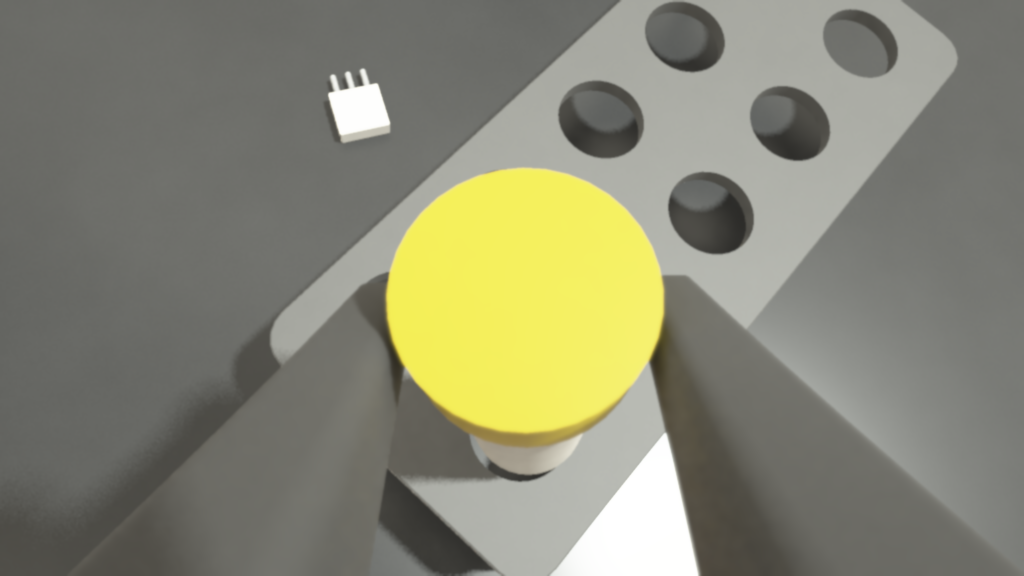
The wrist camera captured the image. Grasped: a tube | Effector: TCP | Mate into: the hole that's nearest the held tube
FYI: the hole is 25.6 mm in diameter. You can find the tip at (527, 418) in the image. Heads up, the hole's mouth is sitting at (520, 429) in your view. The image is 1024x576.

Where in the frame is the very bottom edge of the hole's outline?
(520, 481)

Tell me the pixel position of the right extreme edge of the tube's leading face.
(577, 418)

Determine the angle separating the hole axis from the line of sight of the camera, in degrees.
11

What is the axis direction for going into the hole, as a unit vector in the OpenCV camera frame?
[-0.14, 0.30, 0.94]

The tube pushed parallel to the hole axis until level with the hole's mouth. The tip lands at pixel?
(516, 428)

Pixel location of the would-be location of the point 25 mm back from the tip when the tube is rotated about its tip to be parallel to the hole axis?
(548, 399)

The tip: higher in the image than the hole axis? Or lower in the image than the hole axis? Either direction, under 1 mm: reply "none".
none

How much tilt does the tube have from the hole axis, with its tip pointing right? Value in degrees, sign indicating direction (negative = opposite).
9

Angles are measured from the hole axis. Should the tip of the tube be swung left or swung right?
It should be swung left.

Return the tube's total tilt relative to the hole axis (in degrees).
9
